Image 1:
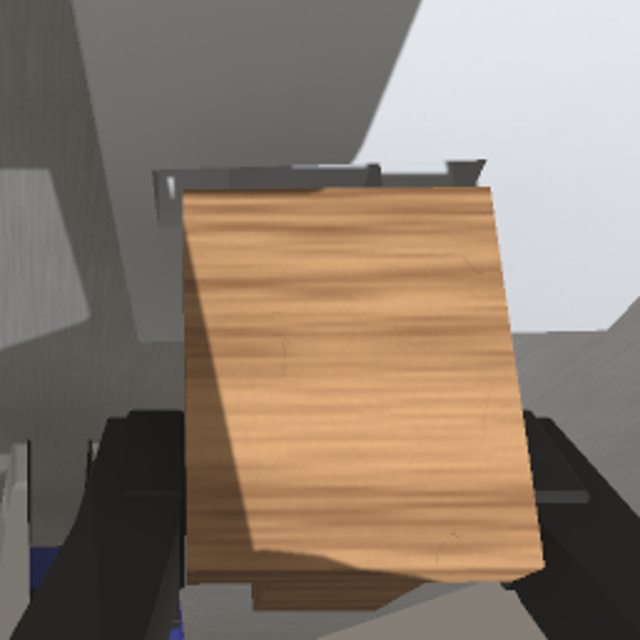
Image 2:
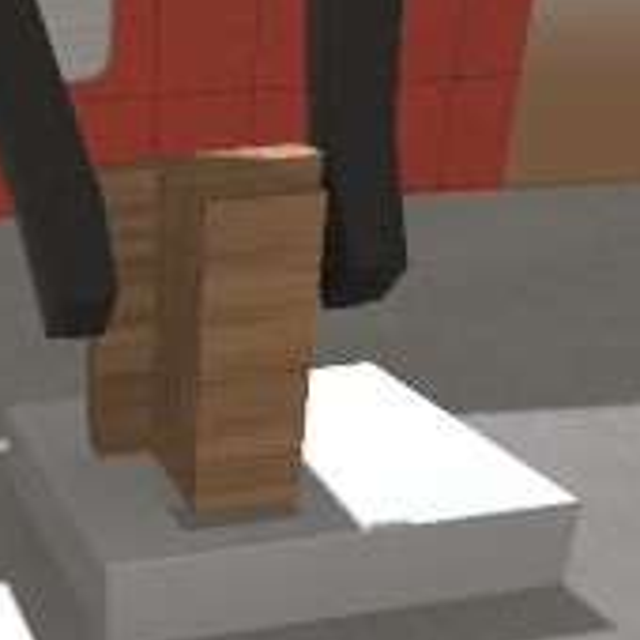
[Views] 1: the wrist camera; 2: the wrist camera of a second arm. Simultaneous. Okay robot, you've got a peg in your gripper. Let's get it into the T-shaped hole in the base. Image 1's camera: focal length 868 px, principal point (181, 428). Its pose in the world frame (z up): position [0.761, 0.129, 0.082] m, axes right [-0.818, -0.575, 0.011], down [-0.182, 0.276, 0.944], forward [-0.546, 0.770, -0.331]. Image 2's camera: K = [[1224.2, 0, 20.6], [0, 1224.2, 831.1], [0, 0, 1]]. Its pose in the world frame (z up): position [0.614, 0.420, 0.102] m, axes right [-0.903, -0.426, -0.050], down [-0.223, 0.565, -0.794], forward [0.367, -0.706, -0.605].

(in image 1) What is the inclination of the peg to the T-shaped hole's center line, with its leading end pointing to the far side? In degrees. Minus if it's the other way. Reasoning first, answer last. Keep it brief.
Leading end at (314, 264)
30 mm back along its center line: (327, 461)
If it were straight, that would be at (327, 460)
The difference has a component of 0.9 px to the far side
At about 2.14 px/mm, that's 0.9 / 2.14 = 0.4 mm
Its back end leans asin(0.4 / 30) = 1° that way, so its leading end points to the near side
Final answer: -1
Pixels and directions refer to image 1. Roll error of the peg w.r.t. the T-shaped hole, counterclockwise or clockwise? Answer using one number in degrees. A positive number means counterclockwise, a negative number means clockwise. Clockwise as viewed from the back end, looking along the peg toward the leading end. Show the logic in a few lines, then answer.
Across its leading end, its midline runs from (182, 265) to (445, 263)
Matched to the T-shaped hole, that would run from (182, 267) to (447, 260)
So it's rolled about 2° clockwise
Final answer: -2
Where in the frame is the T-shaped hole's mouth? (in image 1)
(302, 252)
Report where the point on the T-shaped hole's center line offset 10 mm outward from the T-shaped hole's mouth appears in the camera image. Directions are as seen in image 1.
(306, 312)
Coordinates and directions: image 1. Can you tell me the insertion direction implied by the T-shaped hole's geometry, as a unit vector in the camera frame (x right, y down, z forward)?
[-0.01, -0.94, 0.33]
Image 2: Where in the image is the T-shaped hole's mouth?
(205, 479)
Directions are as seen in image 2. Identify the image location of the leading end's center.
(213, 465)
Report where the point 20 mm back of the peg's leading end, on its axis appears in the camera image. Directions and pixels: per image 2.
(218, 353)
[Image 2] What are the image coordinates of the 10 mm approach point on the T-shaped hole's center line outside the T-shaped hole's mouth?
(207, 425)
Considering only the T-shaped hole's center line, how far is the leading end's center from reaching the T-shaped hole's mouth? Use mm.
2.3 mm
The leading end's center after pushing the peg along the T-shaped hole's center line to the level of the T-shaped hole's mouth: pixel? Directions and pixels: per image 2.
(212, 478)
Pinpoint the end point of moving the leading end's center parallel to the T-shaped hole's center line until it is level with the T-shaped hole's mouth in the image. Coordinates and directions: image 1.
(313, 250)
